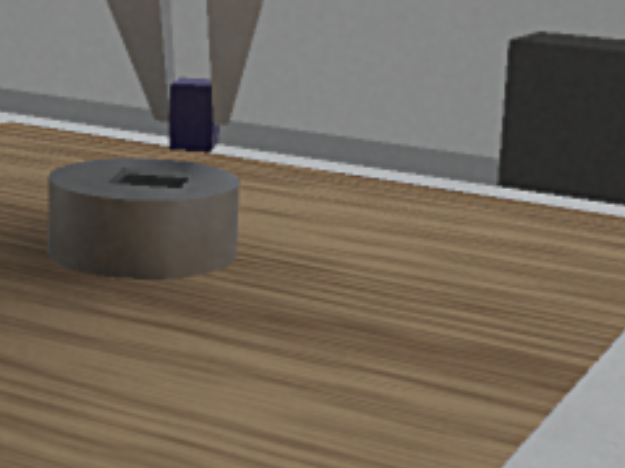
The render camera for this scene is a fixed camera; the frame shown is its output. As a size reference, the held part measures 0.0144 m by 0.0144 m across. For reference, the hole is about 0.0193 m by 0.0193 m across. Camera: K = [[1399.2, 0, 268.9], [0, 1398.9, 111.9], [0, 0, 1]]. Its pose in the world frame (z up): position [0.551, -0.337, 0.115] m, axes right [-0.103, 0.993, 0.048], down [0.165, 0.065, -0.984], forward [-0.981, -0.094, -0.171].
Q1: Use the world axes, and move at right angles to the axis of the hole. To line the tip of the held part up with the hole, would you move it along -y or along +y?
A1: -y
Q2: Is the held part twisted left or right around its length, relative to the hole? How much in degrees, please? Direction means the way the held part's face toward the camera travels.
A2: Unclear from this view: probably between 14° left and 15° right. A closer look or another angle would help.
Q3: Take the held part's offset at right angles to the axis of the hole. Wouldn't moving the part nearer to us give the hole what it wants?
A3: Yes
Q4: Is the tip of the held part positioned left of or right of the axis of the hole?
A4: Right
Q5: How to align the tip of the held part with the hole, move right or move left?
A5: Left
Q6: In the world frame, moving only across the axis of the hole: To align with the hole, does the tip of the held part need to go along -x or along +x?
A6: +x
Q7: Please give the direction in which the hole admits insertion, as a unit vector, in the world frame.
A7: [0.00, 0.00, -1.00]
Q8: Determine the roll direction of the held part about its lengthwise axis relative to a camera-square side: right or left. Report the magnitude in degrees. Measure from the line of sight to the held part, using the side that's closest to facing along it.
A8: Can't tell exactly from this view: probably between 32° left and 3° left. A closer look or another angle would help.
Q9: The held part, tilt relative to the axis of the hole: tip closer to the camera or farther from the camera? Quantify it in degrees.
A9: 0°
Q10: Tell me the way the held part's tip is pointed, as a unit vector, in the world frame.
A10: [0.00, 0.00, -1.00]
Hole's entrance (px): [151, 177]
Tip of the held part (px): [193, 147]
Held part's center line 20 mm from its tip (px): [195, 87]
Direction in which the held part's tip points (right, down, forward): [-0.05, 0.98, 0.17]
